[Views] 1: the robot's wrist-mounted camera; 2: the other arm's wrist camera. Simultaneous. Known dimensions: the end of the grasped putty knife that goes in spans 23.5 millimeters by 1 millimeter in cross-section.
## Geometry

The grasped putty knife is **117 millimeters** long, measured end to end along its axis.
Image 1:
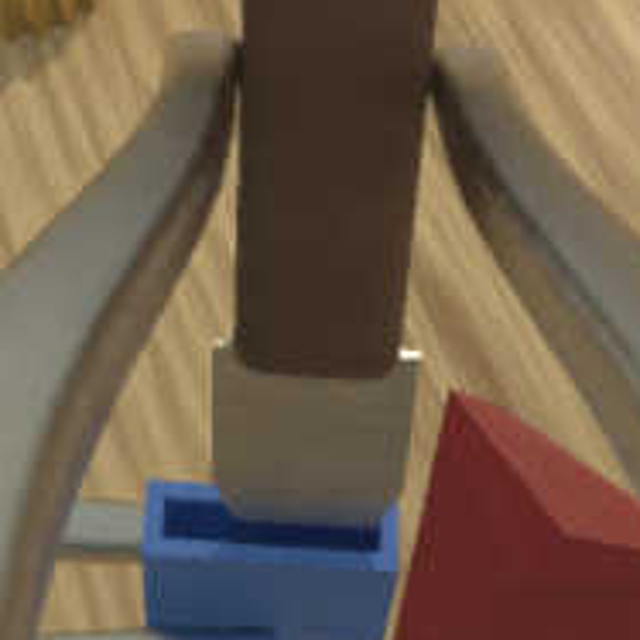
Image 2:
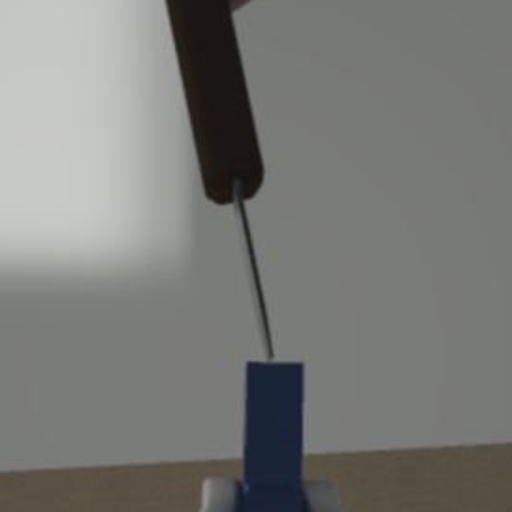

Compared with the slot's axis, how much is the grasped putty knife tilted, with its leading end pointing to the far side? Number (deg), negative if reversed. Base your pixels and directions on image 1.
-13
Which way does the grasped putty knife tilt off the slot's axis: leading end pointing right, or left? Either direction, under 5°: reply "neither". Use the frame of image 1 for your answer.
neither
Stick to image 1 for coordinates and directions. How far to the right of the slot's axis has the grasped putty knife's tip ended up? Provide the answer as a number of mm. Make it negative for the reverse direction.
4.2
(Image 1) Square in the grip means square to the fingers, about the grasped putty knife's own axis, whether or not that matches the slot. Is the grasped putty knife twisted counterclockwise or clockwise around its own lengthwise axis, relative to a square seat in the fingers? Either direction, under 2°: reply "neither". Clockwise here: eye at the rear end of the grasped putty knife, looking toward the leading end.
neither
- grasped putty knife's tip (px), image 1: (304, 522)
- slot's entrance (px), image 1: (270, 524)
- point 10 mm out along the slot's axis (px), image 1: (273, 491)
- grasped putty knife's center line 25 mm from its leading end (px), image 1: (313, 389)
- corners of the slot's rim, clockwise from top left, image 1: (163, 498), (379, 512), (380, 552), (160, 536)
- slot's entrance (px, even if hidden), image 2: (271, 366)
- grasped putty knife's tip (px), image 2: (270, 359)
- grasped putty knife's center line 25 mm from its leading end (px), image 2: (243, 230)
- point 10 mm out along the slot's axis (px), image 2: (272, 311)
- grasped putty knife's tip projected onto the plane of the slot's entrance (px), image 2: (270, 367)
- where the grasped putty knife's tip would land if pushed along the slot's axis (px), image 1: (304, 526)
